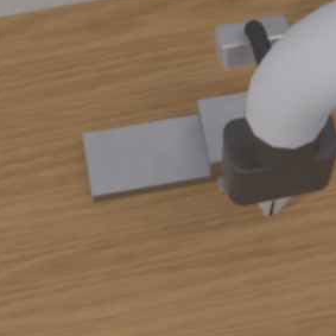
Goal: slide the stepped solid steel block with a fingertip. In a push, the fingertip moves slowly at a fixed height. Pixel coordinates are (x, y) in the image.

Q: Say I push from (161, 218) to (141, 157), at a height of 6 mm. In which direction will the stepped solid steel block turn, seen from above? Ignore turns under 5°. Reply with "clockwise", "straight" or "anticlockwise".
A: clockwise
